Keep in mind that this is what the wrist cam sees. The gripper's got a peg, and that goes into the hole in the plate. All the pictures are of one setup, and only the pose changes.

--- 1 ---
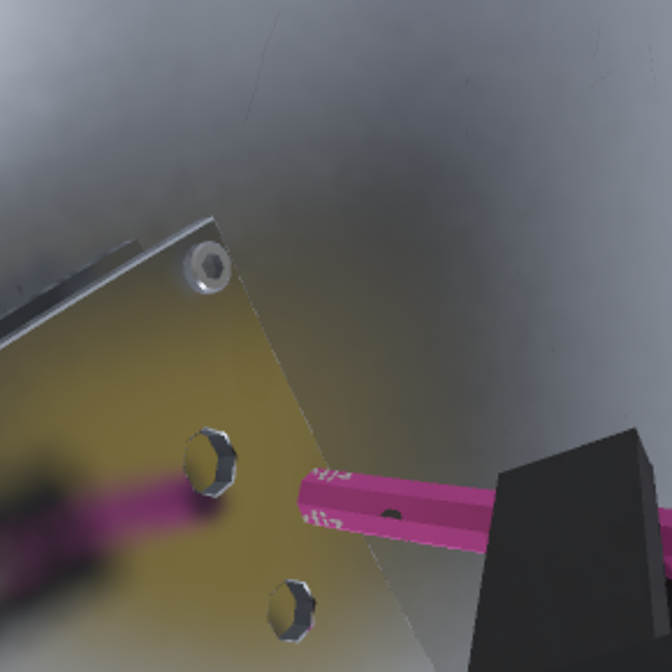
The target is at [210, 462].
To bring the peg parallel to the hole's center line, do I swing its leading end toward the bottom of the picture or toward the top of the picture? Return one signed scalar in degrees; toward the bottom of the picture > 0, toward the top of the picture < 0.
6
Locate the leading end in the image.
[317, 497]
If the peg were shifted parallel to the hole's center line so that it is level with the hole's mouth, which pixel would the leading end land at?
[258, 496]

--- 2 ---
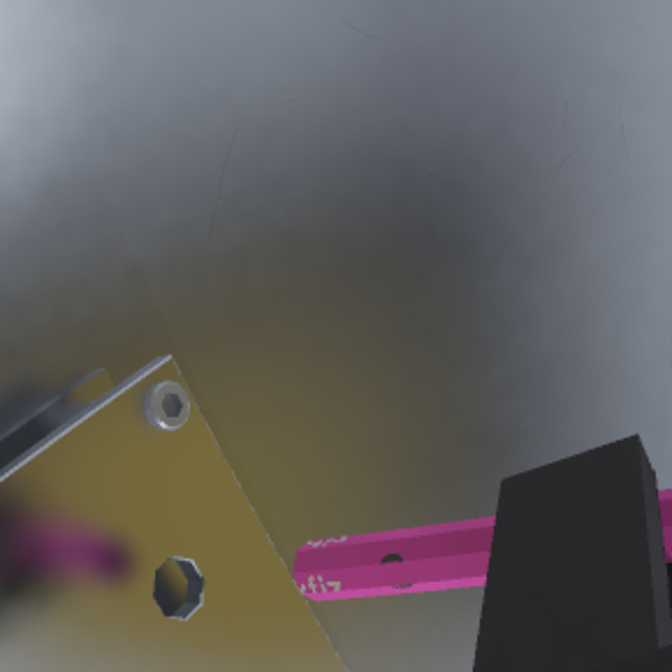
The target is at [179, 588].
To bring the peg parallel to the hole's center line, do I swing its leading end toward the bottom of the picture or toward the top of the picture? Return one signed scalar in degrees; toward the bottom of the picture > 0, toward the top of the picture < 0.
-6
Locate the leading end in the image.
[312, 571]
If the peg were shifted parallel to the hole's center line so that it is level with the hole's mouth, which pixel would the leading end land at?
[201, 566]

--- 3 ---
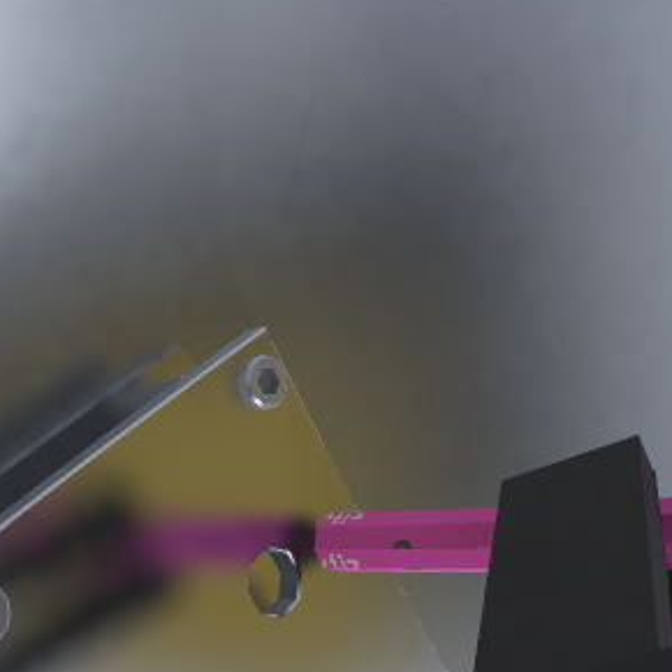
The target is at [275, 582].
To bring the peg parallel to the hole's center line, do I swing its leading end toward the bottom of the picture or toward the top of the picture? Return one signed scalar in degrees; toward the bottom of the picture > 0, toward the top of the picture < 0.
0
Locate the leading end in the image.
[335, 542]
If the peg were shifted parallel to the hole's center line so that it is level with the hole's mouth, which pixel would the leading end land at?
[318, 542]

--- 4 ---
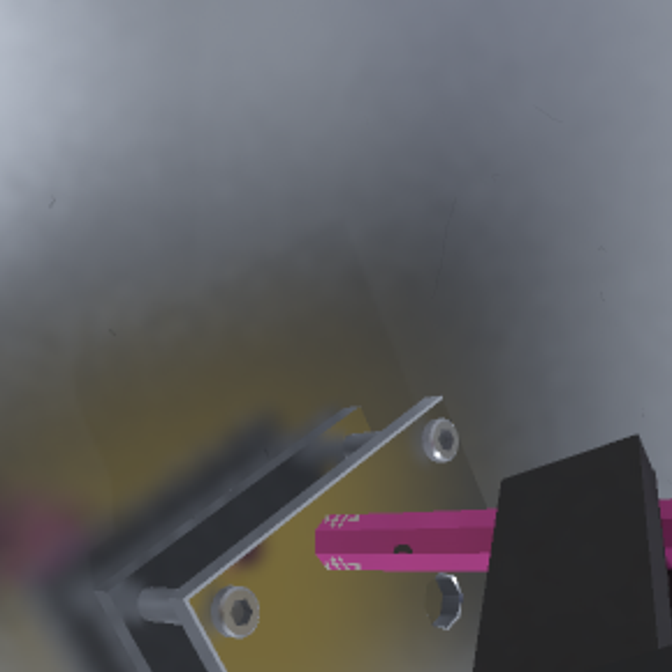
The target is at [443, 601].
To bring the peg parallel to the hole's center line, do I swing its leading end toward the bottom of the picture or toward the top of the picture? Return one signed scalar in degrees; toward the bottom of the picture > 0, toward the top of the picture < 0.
0
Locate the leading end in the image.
[335, 542]
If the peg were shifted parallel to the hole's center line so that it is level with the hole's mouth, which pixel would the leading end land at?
[288, 542]

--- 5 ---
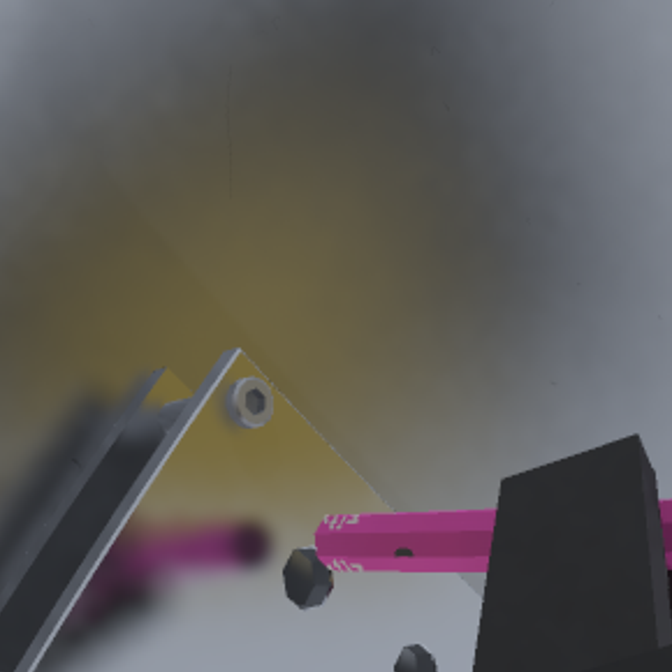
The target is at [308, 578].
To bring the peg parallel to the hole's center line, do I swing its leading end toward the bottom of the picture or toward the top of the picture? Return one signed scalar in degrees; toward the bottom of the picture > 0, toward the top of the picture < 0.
2
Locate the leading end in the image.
[335, 542]
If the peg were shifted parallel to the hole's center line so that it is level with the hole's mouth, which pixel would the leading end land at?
[292, 544]

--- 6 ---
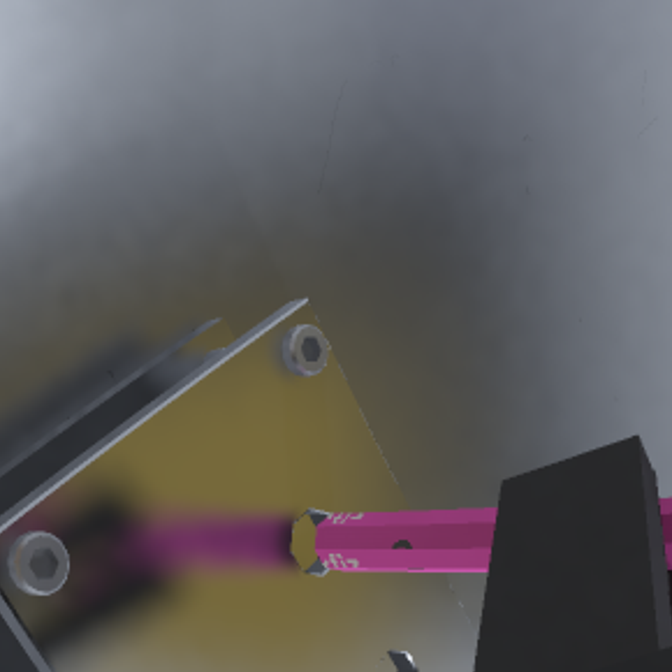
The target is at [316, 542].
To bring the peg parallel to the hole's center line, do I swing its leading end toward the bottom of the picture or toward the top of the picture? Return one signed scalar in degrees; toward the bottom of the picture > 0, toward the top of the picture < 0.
0
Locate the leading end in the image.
[335, 542]
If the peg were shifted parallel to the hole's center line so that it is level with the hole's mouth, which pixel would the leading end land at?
[316, 542]

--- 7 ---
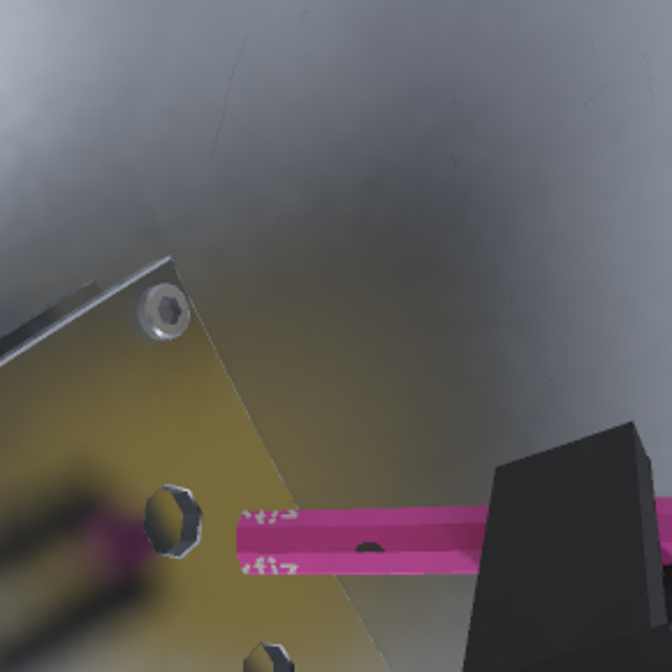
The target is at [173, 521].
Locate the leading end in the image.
[248, 543]
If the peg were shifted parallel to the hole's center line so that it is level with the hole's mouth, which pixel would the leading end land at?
[185, 542]

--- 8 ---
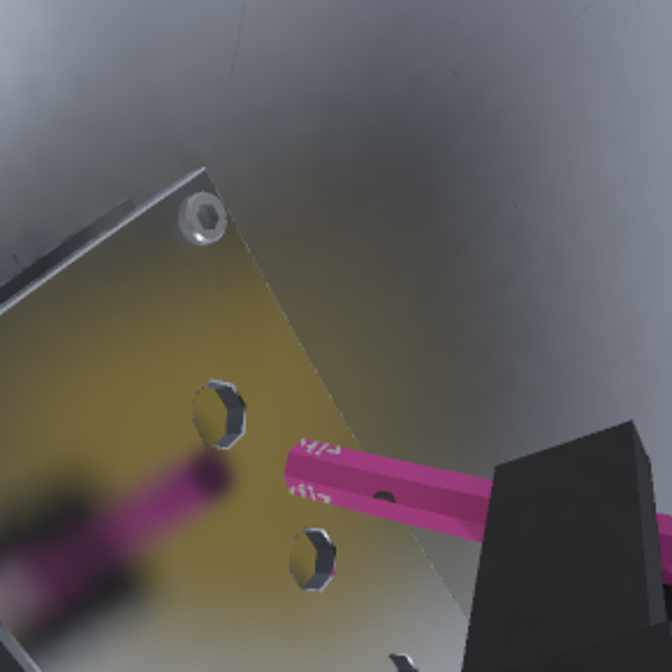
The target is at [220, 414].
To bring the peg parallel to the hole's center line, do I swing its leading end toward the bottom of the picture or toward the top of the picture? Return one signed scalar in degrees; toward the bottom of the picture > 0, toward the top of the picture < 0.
14
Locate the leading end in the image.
[303, 467]
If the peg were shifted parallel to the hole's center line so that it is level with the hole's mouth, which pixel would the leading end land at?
[255, 470]
